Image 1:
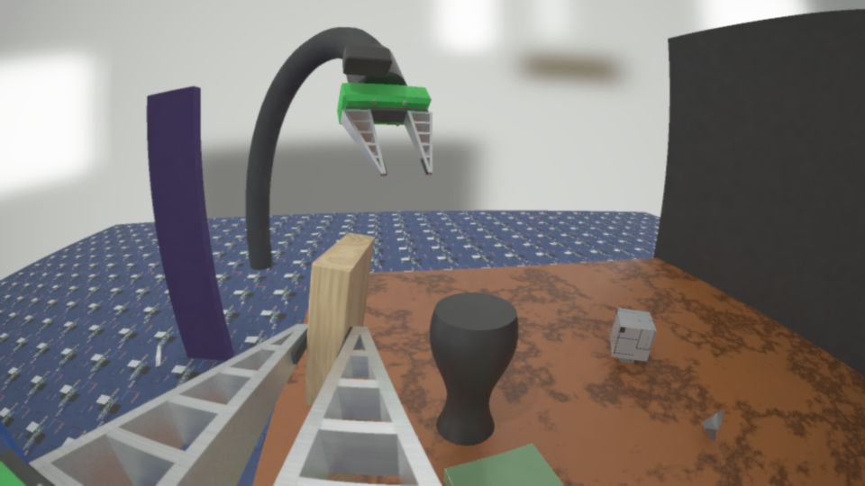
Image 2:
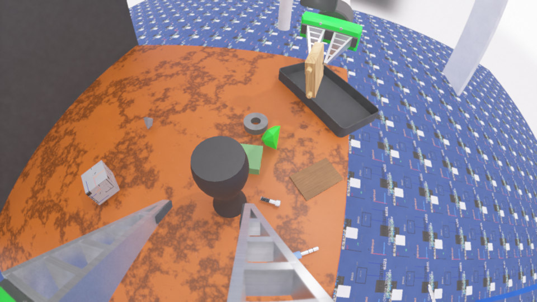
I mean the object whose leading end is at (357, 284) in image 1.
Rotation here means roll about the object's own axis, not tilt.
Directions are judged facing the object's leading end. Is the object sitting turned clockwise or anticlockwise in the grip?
Anticlockwise
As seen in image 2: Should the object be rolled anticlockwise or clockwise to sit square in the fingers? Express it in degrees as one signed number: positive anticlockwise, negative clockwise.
-9
